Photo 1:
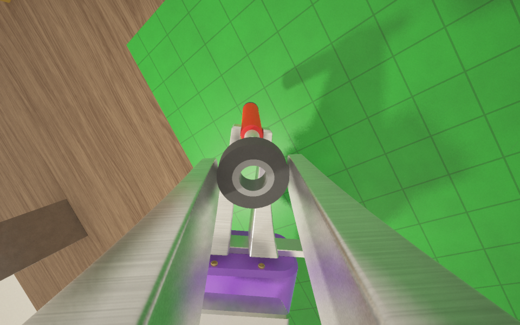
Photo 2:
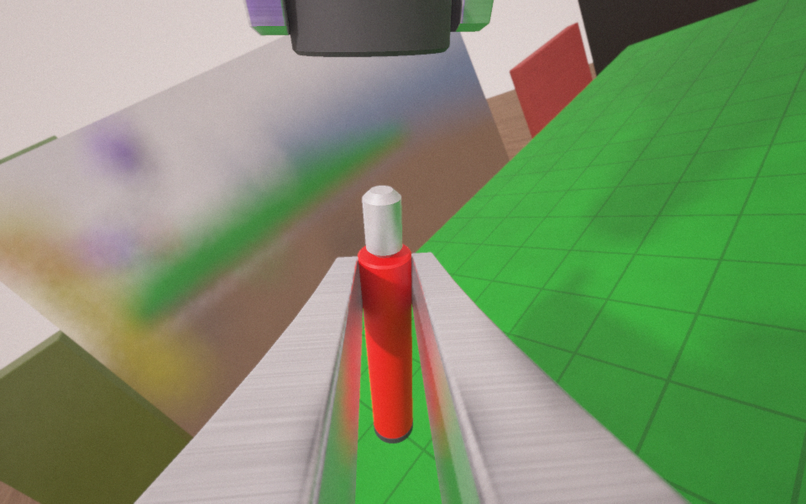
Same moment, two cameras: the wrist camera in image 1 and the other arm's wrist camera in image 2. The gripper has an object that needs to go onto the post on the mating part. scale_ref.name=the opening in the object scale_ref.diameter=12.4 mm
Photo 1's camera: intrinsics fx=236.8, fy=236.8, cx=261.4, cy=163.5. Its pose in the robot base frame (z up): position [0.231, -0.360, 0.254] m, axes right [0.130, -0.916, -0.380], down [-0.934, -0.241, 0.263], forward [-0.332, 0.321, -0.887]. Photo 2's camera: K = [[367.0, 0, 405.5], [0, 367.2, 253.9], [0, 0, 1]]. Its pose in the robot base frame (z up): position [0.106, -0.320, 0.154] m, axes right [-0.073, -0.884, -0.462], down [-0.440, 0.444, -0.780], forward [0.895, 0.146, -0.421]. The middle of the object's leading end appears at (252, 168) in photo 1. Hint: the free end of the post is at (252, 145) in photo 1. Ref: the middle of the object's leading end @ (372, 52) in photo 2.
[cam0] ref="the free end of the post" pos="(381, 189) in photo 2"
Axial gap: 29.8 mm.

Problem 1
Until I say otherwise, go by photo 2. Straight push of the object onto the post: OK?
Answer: Yes. It's lined up and straight, so guide it straight on.
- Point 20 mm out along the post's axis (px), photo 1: (253, 160)
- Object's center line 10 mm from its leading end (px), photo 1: (253, 178)
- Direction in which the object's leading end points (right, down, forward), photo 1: [-0.05, -0.43, 0.90]
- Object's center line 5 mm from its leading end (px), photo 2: (370, 23)
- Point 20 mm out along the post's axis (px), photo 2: (376, 103)
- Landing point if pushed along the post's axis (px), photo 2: (379, 189)
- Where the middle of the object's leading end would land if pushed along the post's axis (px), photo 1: (251, 145)
